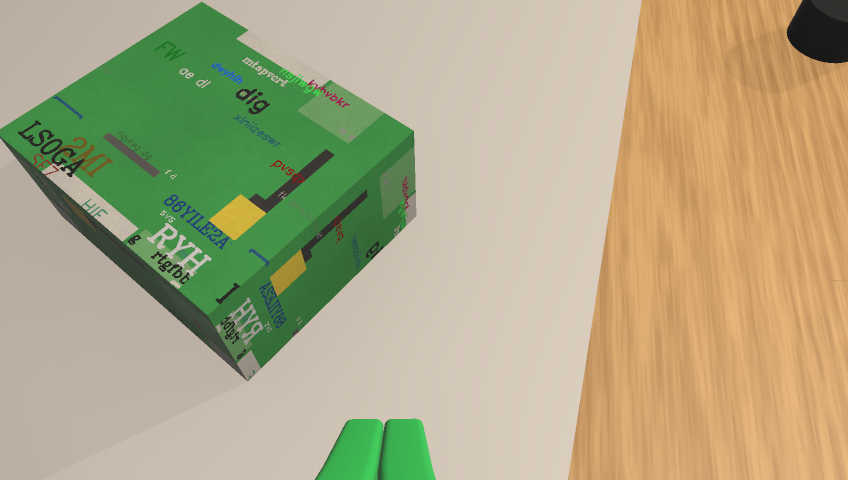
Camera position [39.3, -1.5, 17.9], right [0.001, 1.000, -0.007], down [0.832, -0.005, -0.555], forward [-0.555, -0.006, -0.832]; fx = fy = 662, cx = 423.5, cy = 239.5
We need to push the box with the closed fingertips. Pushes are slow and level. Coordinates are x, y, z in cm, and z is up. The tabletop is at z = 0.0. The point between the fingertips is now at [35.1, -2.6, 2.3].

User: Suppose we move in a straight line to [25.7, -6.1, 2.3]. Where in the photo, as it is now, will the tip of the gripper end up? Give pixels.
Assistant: [279, 152]

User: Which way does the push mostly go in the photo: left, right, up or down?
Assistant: up

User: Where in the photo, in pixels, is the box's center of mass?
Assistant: [223, 177]

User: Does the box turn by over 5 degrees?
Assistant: Yes

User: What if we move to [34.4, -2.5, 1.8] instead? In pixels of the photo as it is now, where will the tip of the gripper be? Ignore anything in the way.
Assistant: [389, 436]

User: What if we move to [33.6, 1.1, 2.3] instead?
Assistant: [536, 400]
